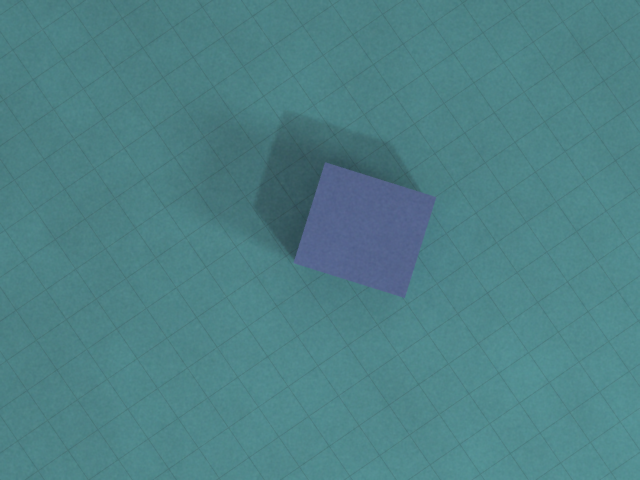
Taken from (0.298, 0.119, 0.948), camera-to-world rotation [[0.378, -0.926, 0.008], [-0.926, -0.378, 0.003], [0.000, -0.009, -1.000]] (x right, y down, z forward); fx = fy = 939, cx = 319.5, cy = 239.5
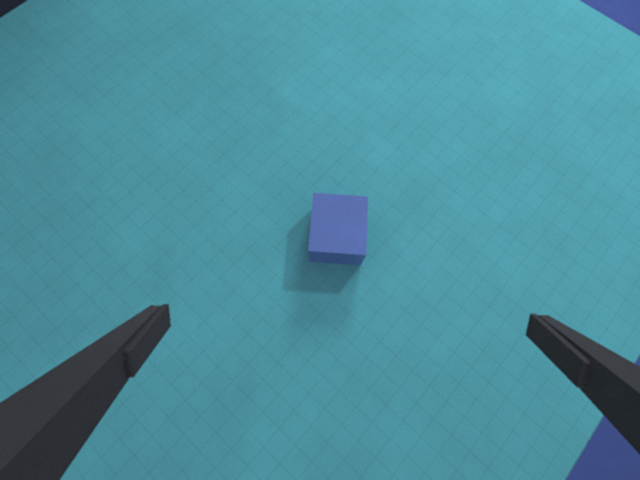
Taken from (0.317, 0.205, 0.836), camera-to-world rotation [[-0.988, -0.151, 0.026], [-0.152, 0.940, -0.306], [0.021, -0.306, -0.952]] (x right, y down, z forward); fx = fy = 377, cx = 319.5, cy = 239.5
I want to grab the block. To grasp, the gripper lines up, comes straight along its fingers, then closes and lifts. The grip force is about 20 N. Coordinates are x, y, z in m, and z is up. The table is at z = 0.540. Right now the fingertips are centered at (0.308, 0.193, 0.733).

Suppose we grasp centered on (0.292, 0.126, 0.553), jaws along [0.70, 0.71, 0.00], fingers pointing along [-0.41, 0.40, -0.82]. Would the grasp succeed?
No.
